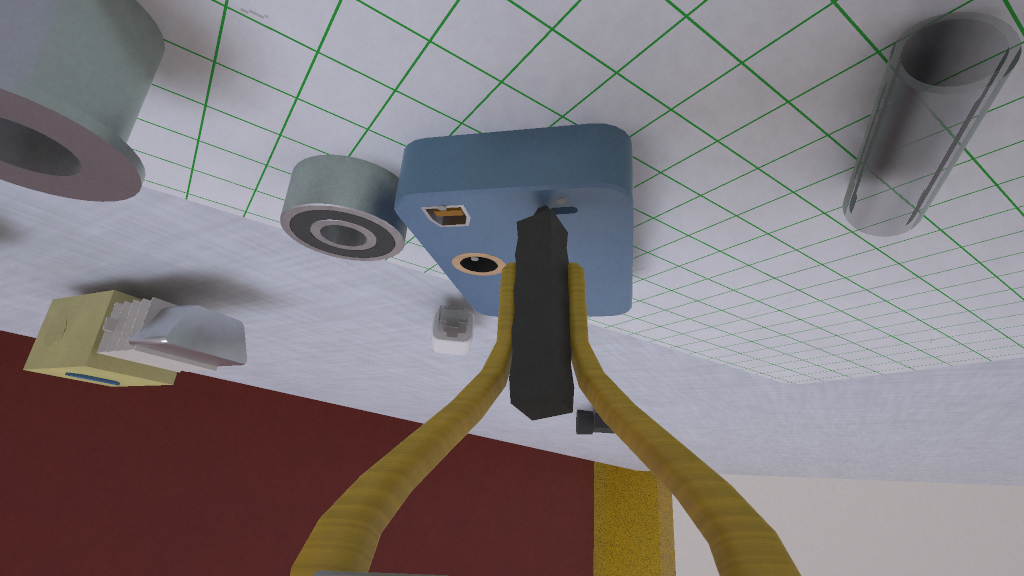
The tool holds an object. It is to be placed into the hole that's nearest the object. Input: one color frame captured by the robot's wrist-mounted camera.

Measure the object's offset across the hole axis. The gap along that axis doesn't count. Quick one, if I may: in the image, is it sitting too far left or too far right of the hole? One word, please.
left

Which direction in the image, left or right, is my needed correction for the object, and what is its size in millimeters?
Right, 4.5 mm

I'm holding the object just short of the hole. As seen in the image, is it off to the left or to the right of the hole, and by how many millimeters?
To the left, 4.5 mm

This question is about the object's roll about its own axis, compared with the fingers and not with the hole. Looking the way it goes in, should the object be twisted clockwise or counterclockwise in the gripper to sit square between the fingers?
It should be twisted clockwise in the gripper.

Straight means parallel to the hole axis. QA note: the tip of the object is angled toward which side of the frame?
Left

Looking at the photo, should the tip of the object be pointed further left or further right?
It should be pointed further right.

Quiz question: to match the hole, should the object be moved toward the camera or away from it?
Away from it

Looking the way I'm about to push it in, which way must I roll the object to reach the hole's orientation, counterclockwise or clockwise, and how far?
Clockwise, 19°.

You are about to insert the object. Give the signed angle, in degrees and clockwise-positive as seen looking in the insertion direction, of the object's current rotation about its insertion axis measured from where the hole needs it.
-19°

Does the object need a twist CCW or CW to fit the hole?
It needs a 19° twist CW.

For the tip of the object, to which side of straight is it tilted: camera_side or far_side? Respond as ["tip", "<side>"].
["tip", "far_side"]
